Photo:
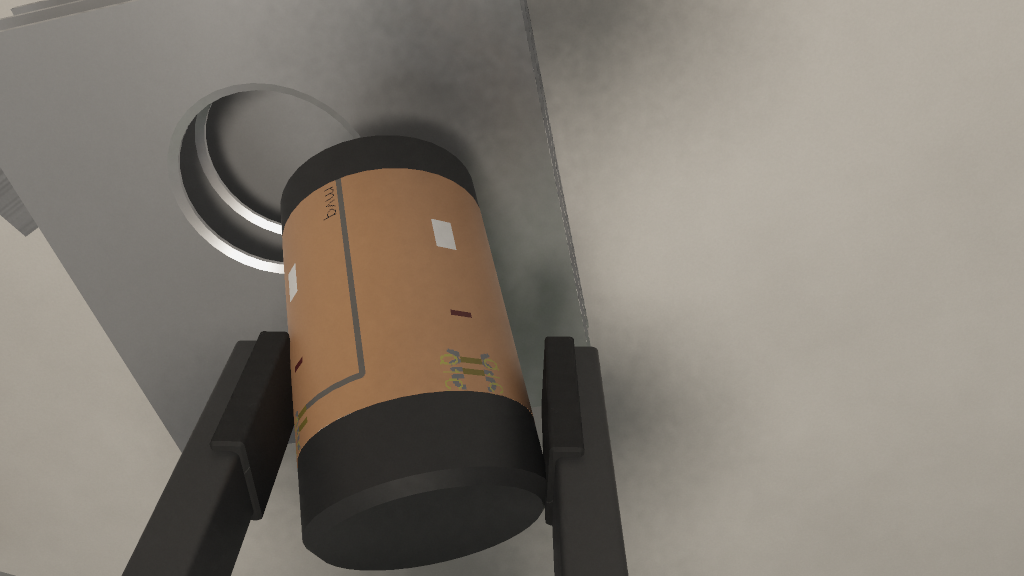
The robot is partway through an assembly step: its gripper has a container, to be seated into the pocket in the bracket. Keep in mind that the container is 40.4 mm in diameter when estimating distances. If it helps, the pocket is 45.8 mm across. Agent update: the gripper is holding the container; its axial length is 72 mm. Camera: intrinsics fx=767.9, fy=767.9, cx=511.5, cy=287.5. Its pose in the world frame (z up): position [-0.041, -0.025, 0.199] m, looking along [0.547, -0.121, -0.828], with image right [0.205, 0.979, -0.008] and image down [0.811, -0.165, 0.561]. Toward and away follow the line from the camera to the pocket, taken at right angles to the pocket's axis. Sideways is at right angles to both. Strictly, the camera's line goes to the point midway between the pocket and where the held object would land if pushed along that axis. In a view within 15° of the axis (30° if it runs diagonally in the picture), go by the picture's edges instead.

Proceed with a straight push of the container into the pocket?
Not yet. Swing the container's rear end 22 degrees left and 13 degrees closer to the camera, pivoting on its leading end. Move the container 22 mm left and 19 mm farther from the camera. Then guide it straight in.
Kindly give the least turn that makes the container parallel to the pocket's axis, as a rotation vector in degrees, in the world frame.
[9, -23, 0]
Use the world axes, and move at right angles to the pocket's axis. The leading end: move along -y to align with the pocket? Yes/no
Yes
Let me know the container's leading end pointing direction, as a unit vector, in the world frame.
[-0.40, -0.15, -0.91]
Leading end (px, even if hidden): (379, 199)
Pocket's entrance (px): (275, 185)
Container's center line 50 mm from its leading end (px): (413, 410)
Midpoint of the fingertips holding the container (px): (419, 370)
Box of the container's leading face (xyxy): [290, 135, 462, 252]
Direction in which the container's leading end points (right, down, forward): [-0.22, -0.81, 0.55]
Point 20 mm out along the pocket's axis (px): (251, 227)
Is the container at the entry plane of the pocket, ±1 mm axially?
No
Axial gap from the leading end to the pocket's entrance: 19 mm
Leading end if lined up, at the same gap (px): (252, 224)
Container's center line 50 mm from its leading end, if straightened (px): (331, 346)
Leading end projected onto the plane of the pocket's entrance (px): (391, 161)
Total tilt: 25 degrees
